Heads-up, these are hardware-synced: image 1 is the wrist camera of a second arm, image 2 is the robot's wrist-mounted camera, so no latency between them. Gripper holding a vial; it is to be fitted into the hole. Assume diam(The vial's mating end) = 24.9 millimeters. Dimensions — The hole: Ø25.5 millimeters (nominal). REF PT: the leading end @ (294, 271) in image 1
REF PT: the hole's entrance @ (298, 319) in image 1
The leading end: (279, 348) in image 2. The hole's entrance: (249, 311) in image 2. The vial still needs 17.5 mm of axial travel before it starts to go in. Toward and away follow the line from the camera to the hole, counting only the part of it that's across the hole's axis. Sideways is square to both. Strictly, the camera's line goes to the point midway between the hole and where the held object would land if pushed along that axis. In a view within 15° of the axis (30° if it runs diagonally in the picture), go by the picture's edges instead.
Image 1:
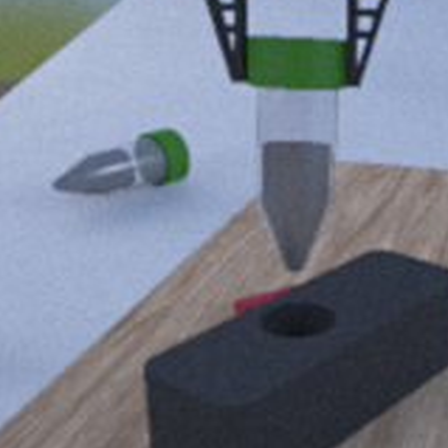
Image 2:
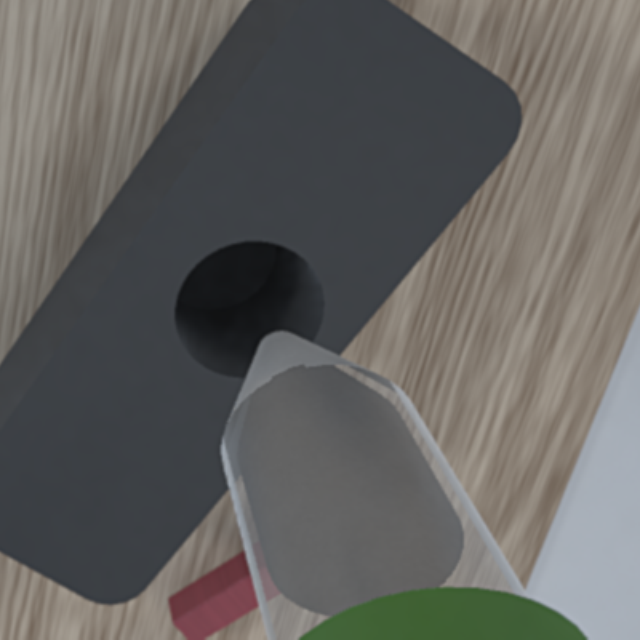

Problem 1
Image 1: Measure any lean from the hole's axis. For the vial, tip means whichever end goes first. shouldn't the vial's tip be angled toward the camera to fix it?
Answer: no
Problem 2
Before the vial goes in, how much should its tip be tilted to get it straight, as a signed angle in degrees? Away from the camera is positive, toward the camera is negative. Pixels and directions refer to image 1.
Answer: +9°
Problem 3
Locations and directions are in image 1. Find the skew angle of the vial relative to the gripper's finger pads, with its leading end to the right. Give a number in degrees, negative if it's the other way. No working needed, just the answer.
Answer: 0
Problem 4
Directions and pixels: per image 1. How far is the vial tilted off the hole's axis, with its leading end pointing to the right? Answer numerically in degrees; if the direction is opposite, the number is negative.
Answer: -2
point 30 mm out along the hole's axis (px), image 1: (296, 233)
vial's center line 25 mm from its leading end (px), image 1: (295, 194)
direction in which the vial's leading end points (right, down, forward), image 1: [-0.05, 0.98, 0.19]
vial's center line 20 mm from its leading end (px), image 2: (314, 432)
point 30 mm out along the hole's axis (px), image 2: (297, 392)
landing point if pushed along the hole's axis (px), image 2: (253, 306)
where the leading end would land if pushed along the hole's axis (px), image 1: (295, 320)
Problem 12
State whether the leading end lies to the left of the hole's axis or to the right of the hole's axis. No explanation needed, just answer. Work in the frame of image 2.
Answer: right
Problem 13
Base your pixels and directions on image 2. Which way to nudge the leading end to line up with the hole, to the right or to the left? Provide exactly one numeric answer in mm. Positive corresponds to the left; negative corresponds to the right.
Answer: 1.1
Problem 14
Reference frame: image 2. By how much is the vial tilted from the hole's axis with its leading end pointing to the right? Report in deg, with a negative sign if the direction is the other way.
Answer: 5
